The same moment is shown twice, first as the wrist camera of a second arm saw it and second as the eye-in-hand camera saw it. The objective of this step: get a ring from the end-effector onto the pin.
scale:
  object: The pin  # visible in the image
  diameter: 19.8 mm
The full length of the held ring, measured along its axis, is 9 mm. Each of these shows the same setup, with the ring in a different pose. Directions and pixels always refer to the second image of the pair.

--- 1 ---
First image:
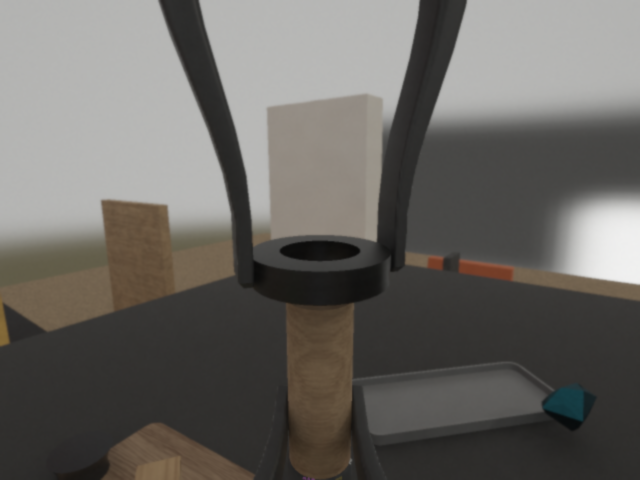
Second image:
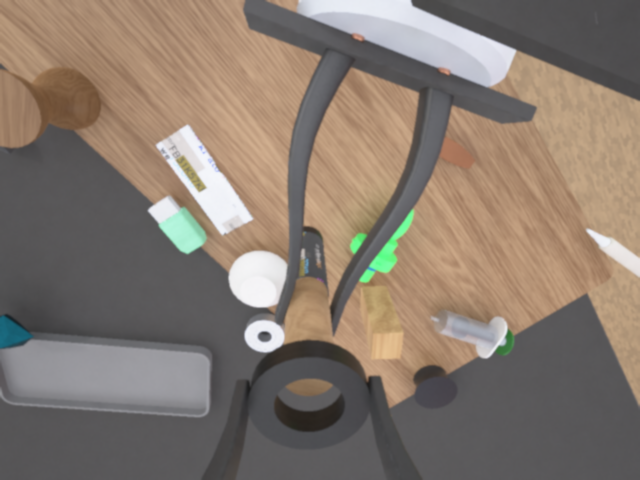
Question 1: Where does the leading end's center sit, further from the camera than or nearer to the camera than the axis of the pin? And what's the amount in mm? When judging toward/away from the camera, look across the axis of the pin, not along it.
0 mm

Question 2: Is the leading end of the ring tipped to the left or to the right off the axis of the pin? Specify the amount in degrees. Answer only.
0.0 deg
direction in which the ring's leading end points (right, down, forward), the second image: [-0.04, -0.39, 0.92]

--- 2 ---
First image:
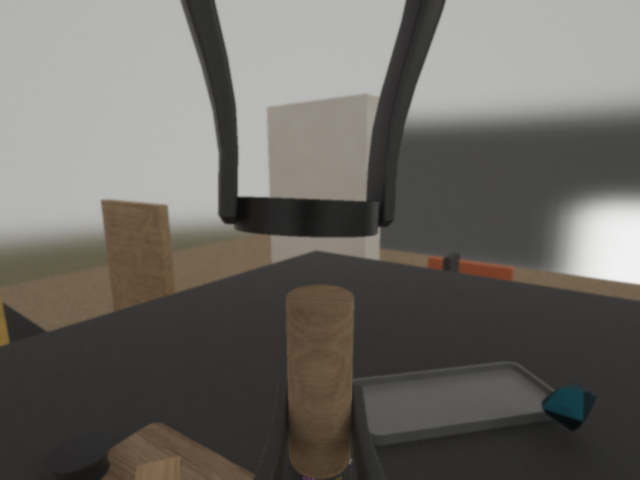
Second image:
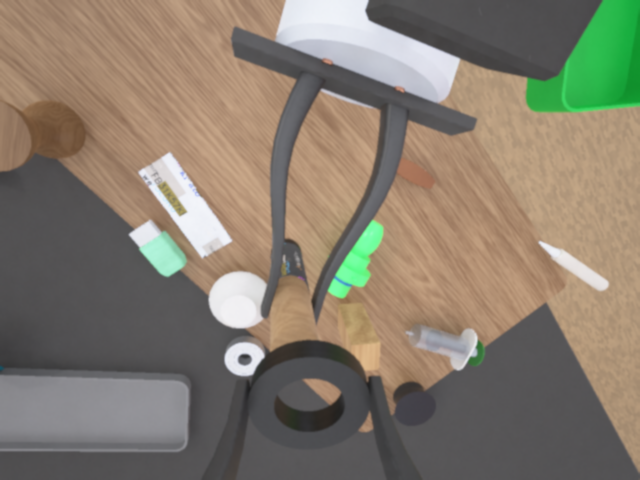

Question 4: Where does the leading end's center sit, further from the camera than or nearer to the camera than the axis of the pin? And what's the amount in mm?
further, 1 mm

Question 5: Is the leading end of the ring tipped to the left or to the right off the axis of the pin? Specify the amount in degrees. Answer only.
right, 5.0 deg
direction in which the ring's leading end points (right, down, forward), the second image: [-0.04, -0.39, 0.92]

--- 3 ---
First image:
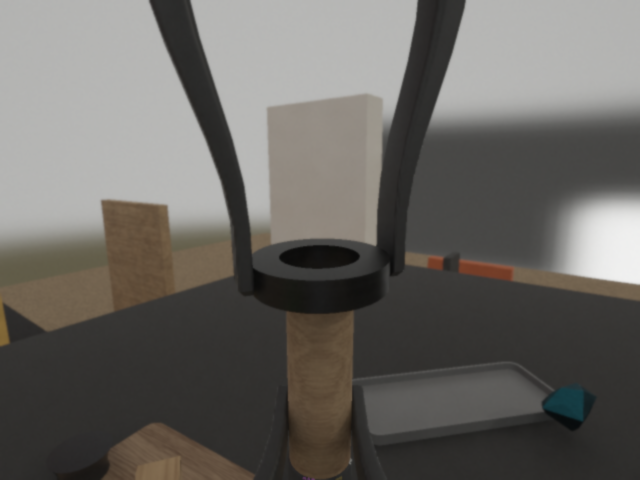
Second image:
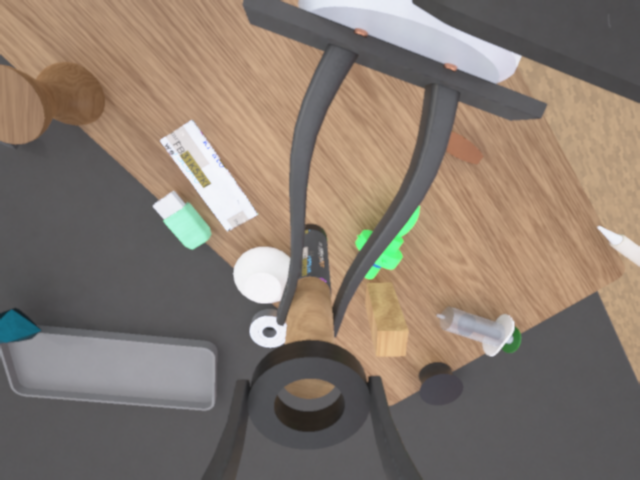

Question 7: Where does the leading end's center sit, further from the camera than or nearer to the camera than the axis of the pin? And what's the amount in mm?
0 mm

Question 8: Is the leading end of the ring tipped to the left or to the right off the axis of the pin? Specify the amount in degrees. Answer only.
left, 1.1 deg
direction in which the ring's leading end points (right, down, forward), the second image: [-0.04, -0.39, 0.92]

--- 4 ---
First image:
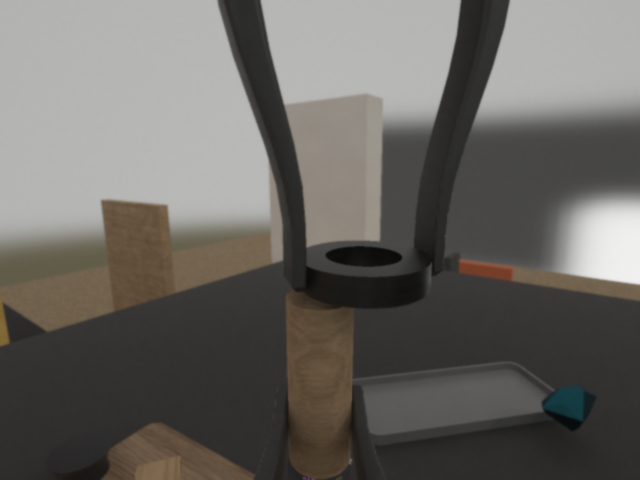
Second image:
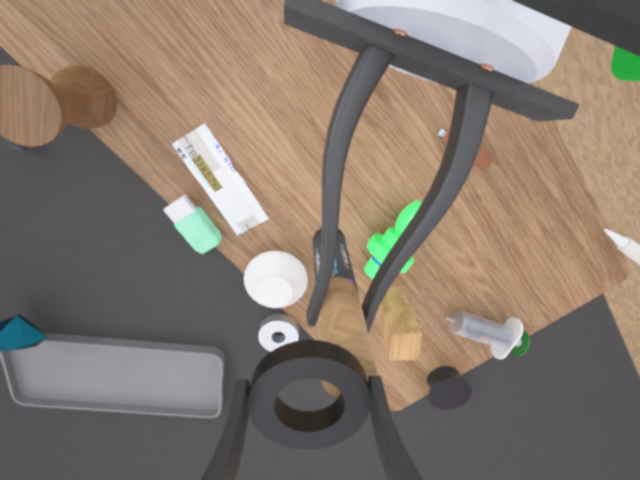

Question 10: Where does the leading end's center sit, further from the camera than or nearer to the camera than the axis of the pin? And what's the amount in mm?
0 mm

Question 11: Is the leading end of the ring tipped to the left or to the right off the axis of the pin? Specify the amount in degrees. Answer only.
0.0 deg
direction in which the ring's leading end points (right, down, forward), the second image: [-0.04, -0.39, 0.92]

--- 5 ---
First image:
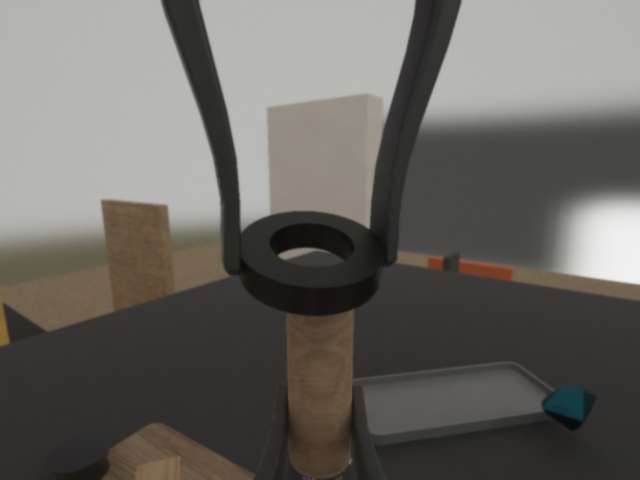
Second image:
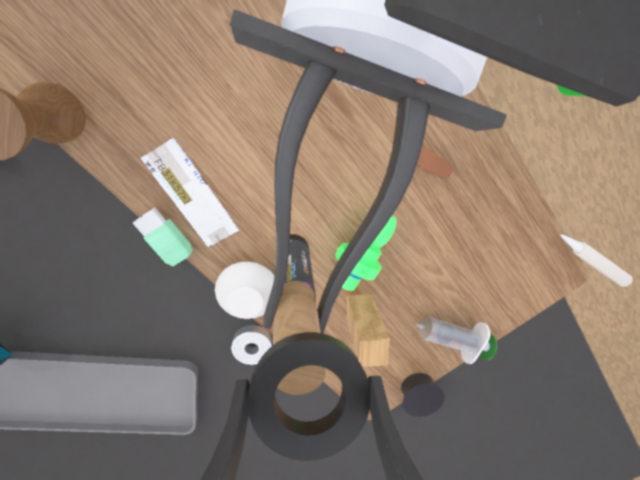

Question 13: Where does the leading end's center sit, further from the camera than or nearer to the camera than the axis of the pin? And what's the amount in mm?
0 mm

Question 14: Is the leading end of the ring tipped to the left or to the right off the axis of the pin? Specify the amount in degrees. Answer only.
left, 1.4 deg
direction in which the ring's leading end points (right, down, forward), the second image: [-0.09, -0.05, 0.99]

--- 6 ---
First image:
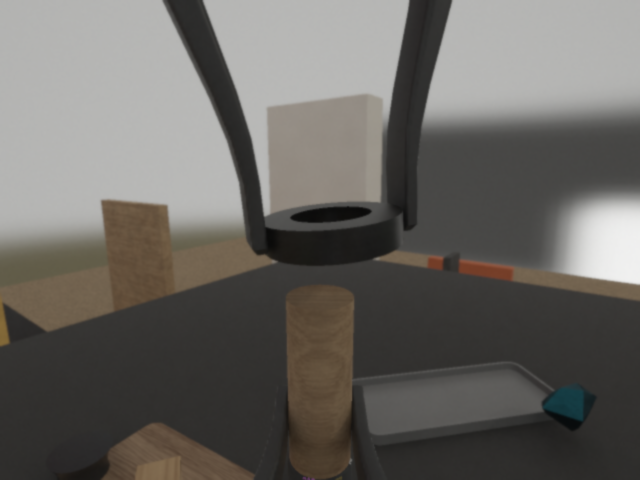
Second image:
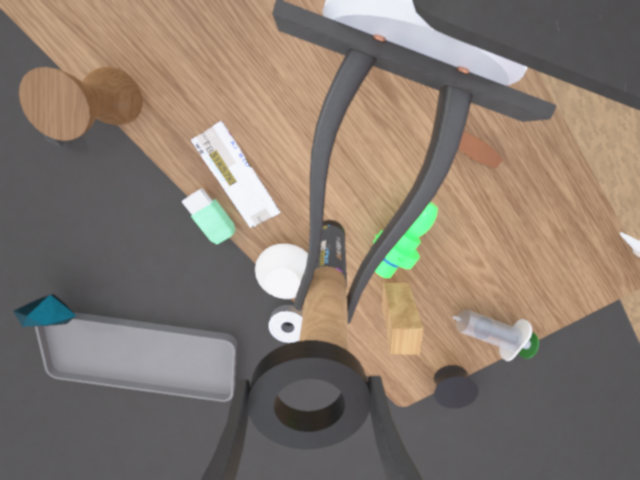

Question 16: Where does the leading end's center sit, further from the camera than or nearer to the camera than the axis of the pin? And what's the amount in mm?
further, 1 mm

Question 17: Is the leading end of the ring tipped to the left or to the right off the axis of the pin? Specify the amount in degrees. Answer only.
left, 5.1 deg
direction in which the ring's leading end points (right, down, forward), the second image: [-0.04, -0.40, 0.92]
